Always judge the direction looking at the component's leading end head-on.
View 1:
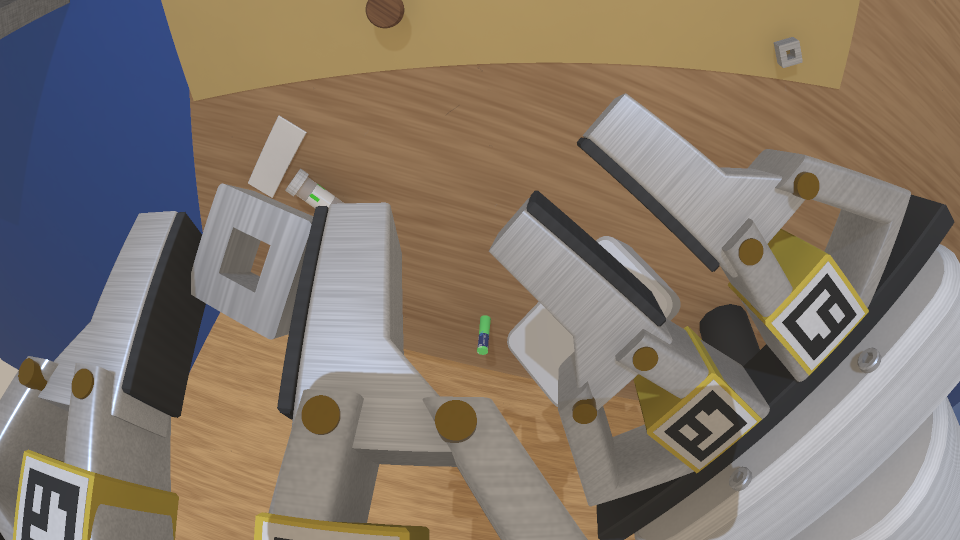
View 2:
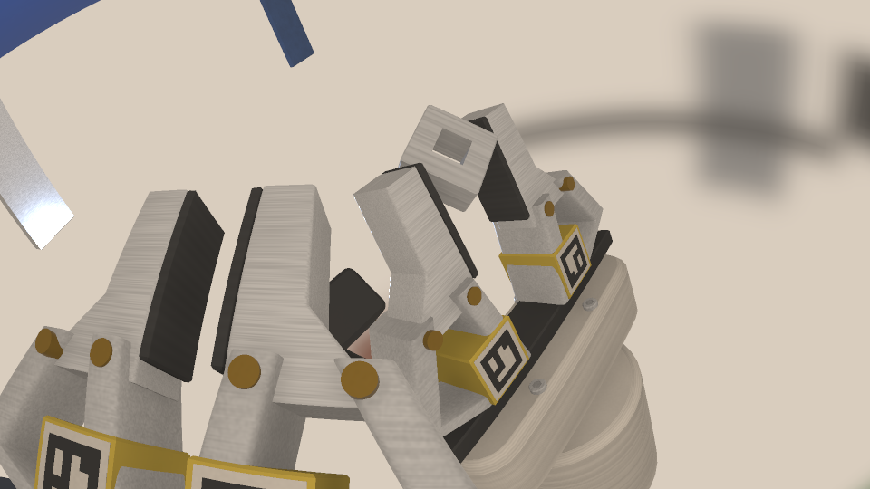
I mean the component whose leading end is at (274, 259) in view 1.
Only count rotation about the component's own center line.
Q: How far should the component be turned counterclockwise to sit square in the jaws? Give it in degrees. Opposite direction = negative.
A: -22.2
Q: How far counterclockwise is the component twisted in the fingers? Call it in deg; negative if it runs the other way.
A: 22.2
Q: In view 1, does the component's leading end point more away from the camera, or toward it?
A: away
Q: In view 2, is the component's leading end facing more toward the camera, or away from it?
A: toward
